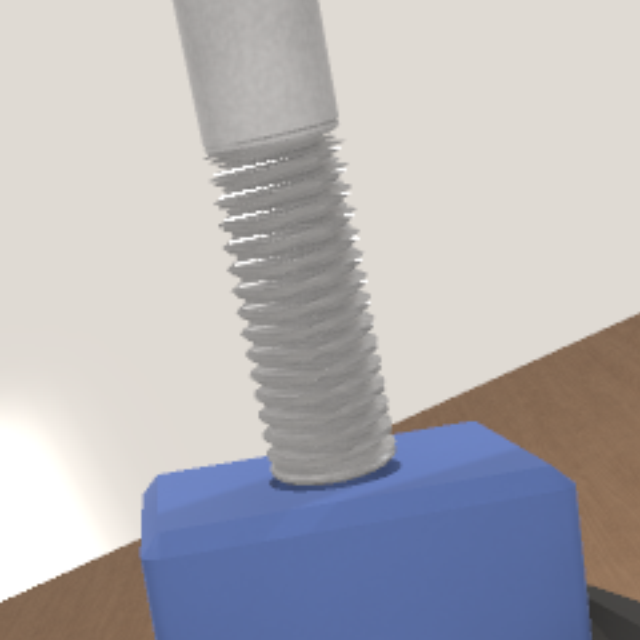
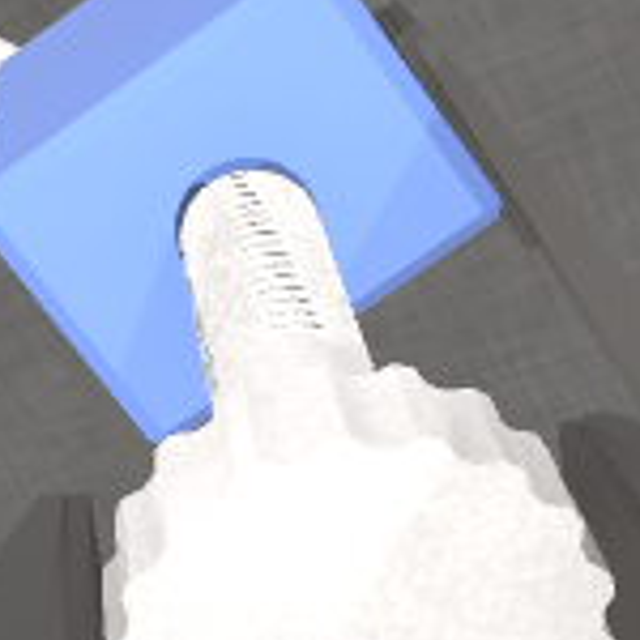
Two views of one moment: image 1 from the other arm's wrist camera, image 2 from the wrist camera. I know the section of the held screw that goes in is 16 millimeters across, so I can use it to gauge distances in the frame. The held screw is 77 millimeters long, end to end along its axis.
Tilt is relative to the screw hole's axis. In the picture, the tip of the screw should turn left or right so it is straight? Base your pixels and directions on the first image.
left
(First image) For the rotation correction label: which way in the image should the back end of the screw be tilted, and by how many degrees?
Right, 2°
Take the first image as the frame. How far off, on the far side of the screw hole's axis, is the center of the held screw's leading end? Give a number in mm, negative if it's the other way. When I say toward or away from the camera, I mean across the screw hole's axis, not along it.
-0.1
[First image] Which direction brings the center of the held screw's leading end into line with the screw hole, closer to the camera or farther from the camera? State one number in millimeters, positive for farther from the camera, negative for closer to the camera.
0.1
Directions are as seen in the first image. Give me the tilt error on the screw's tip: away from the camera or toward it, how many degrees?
Away from the camera, 7°
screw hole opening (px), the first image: [335, 473]
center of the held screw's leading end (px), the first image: [333, 463]
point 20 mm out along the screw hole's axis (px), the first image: [311, 311]
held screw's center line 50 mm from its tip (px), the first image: [252, 36]
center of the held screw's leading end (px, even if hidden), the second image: [249, 232]
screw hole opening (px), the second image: [247, 228]
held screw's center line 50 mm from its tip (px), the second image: [312, 467]
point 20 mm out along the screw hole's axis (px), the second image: [265, 285]
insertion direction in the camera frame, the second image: [-0.04, -0.28, 0.96]
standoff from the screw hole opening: 1.4 mm
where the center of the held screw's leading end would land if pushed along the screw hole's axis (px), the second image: [248, 228]
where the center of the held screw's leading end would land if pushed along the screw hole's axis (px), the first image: [335, 473]
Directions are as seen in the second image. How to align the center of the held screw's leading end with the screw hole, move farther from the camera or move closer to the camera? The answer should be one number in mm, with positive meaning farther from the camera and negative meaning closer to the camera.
-0.1
